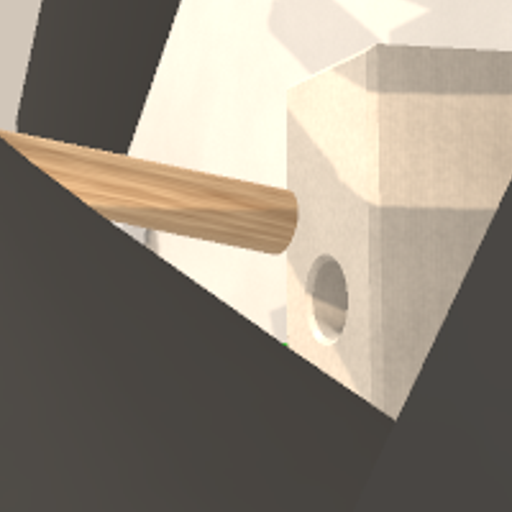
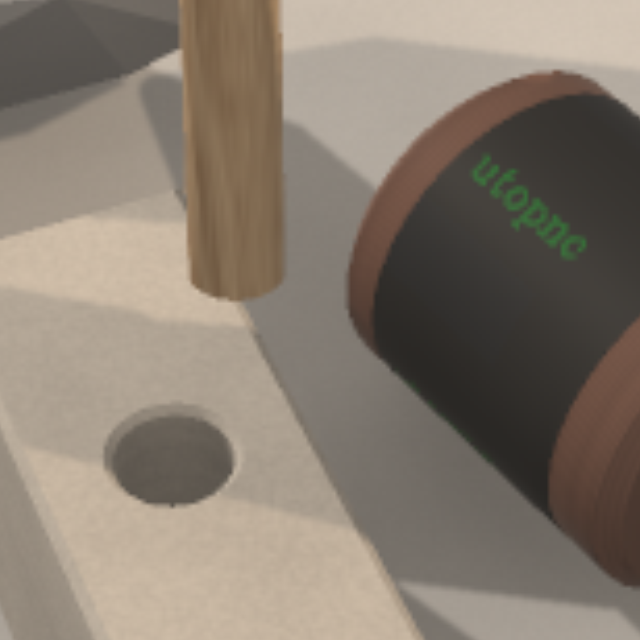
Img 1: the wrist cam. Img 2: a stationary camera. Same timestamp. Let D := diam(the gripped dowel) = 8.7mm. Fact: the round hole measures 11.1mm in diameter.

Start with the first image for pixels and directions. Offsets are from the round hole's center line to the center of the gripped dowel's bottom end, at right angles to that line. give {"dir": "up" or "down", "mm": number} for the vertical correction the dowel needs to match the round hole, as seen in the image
{"dir": "down", "mm": 10.1}

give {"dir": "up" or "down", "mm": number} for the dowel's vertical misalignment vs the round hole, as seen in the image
{"dir": "up", "mm": 10.1}

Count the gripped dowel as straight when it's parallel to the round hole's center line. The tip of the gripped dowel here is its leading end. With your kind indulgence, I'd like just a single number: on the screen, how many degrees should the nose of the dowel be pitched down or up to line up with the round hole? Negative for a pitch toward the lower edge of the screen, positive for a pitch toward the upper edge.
+8°

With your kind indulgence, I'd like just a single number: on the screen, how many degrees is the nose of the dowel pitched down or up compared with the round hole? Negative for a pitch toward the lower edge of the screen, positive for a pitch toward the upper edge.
-8°

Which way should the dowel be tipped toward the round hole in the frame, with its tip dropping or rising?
rising

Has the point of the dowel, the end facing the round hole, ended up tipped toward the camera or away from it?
Away from it

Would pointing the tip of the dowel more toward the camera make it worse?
No

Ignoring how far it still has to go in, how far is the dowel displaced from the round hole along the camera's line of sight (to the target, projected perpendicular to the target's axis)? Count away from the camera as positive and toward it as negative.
-9.6 mm
